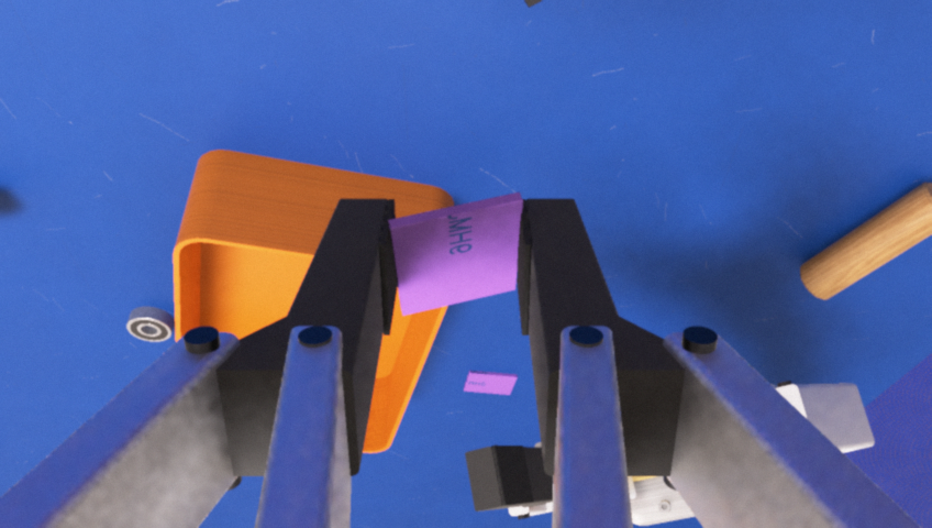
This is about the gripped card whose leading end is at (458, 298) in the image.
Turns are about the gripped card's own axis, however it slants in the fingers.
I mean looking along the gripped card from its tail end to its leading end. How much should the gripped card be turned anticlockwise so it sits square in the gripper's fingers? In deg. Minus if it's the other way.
-14.7

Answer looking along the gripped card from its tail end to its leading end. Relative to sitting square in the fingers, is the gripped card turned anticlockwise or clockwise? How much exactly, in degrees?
anticlockwise, 14.7°
